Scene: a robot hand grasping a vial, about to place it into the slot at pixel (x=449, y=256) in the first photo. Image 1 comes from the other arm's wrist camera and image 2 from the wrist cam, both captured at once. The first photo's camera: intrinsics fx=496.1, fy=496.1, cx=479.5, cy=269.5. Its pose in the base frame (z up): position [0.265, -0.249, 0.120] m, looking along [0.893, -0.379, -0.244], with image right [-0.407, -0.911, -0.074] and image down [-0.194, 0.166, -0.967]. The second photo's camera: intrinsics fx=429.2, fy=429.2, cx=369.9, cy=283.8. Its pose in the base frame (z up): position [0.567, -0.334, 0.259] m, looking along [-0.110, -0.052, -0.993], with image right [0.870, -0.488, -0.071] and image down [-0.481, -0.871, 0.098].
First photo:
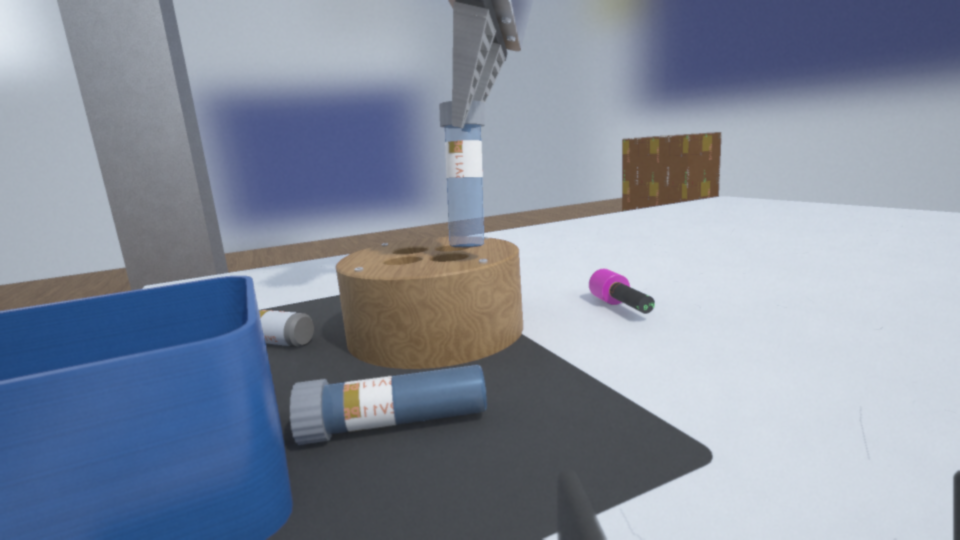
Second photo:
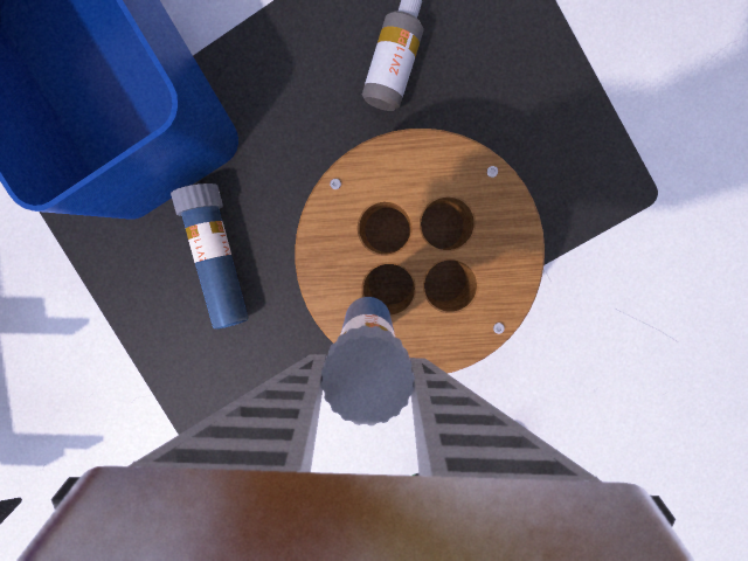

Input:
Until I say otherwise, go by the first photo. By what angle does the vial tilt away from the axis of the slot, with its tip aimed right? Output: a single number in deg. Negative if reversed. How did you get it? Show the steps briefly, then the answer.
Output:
Tip at [466, 245]
50 mm back along its center line: [463, 160]
If it were straight, that would be at [459, 160]
The difference has a component of 4.2 px right
At about 1.73 px/mm, that's 4.2 / 1.73 = 2.4 mm
Its tail end leans asin(2.4 / 50) = 3° that way, so its tip points left
Answer: -3

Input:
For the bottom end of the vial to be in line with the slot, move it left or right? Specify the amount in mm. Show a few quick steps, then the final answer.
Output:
Tip at [466, 245], slot at [449, 256]
Gap along the axis ≈ 8.4 mm
Pushed straight in, it lands at [468, 259]
Its miss has a component of 18.0 px right
Scale that way ≈ 1.63 px/mm
Offset = 18.0 / 1.63 = 11.0 mm
Answer: left, 11.0 mm

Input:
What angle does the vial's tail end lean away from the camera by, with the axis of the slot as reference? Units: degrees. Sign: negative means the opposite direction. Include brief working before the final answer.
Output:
If it were straight, the vial would be seen about 79° from end-on
It's seen about 83° from end-on
Its tail end leans 83 - 79 = 4° away from the camera, so its tip points toward the camera
Answer: 4

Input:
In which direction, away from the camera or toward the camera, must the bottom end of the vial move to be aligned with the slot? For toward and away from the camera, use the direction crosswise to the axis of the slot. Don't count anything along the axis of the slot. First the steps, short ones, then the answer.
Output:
Tip at [466, 245], slot at [449, 256]
Gap along the axis ≈ 8.4 mm
Pushed straight in, it lands at [468, 259]
Its miss has a component of 4.0 px toward the camera
Scale that way ≈ 0.35 px/mm
Offset = 4.0 / 0.35 = 11.4 mm
Answer: away
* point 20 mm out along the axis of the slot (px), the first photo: [446, 225]
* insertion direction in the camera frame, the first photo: [0.07, 0.97, 0.24]
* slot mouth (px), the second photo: [388, 289]
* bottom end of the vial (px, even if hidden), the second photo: [367, 318]
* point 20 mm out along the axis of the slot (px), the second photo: [387, 294]
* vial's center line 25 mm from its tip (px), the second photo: [367, 331]
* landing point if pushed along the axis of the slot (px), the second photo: [369, 315]

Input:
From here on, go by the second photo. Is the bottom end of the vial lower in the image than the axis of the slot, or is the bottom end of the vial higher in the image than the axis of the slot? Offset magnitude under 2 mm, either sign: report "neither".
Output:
lower
